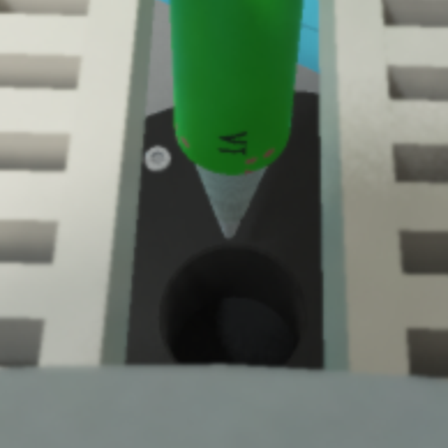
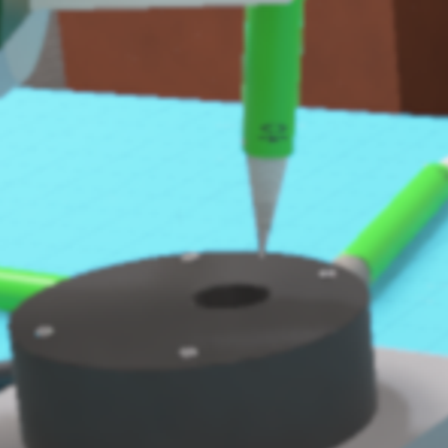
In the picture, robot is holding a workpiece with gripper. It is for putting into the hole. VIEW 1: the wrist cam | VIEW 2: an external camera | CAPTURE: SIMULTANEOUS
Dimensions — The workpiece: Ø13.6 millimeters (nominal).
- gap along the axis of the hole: 1.00 cm
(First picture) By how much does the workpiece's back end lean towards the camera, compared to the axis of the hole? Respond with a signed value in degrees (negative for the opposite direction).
-8
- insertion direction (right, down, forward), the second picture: [0.03, 0.94, 0.35]
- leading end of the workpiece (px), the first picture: (229, 234)
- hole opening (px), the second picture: (231, 295)
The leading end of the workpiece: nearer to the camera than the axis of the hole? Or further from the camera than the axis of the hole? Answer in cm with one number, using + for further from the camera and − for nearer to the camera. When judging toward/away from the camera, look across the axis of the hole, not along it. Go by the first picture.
+0.85
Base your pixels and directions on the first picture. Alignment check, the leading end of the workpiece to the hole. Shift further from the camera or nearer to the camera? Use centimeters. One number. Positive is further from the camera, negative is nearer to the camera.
-0.85
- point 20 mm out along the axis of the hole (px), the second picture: (224, 220)
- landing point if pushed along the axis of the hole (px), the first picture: (230, 256)
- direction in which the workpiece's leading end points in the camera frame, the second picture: [-0.11, 0.92, 0.36]
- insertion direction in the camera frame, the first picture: [-0.01, 0.49, 0.87]
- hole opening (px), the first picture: (233, 314)
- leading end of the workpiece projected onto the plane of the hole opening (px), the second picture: (265, 293)
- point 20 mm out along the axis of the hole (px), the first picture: (231, 272)
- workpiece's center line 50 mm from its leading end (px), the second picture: (271, 66)
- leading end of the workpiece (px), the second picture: (261, 256)
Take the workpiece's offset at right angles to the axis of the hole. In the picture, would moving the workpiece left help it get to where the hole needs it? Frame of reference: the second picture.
Yes
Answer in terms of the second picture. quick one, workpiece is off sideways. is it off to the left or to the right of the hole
to the right
